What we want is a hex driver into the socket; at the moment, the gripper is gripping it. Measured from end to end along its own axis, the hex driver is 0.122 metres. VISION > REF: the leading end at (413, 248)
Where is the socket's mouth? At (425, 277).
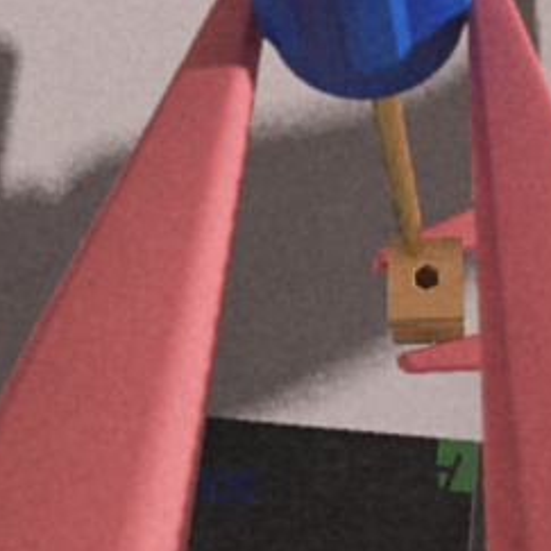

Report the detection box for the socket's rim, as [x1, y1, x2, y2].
[414, 264, 437, 289]

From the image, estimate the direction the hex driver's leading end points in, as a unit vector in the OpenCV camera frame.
[0.05, 0.50, 0.86]

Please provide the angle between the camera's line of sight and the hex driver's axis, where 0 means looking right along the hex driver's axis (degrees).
19

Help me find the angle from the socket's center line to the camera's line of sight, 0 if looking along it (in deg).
12

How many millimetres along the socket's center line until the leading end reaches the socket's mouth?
Hard to tell when looking along the axis: about 0 to 19 mm. A look from the side would settle it.

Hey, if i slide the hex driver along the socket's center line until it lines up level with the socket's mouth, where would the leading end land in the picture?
(415, 258)

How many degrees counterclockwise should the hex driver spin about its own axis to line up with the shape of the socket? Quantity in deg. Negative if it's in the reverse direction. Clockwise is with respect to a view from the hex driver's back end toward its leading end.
-6

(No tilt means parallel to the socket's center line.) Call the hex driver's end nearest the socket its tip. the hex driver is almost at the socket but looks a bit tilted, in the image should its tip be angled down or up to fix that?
its tip should be angled up.

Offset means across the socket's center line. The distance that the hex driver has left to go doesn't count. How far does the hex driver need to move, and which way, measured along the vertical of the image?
3 mm toward the bottom

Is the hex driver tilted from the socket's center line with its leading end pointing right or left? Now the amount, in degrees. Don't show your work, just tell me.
2° right

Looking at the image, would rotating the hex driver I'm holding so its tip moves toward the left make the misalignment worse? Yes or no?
No

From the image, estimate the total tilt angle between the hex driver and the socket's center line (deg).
6
